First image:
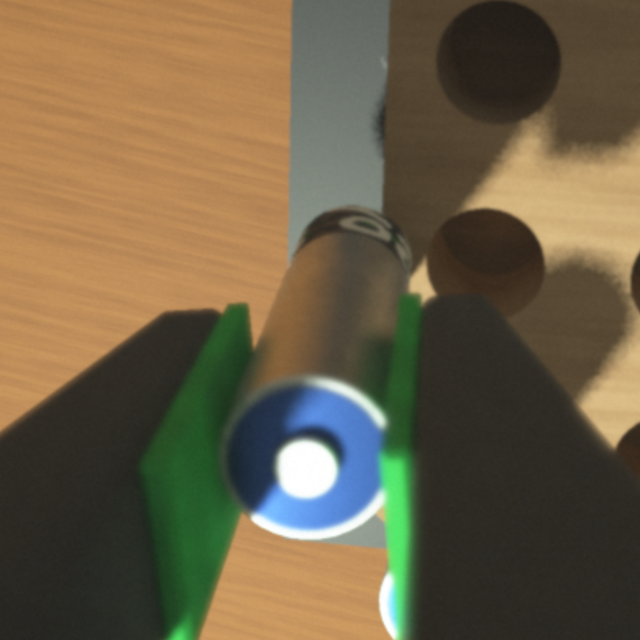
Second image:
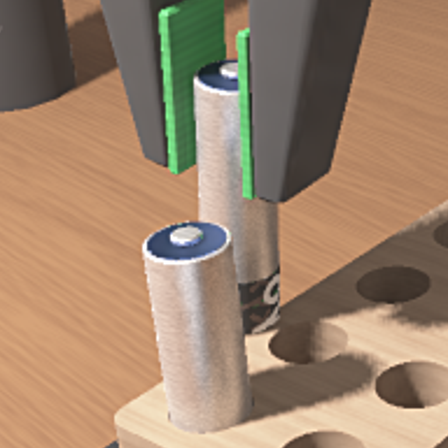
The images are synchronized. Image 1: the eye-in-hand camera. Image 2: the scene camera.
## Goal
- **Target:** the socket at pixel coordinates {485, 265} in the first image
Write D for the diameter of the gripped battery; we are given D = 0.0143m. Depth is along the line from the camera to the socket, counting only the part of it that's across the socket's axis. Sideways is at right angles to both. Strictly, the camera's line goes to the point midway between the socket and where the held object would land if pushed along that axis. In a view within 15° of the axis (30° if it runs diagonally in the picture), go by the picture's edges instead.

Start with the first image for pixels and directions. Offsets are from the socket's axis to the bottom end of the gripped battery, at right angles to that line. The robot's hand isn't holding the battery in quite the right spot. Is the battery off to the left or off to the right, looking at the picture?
It's off to the left.
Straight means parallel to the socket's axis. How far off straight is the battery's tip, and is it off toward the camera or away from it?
2°, away from the camera
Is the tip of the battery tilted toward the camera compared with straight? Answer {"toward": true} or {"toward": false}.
{"toward": false}
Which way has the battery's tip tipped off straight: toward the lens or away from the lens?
Away from the lens, by 2°.
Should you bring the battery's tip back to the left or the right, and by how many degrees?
The right, 6°
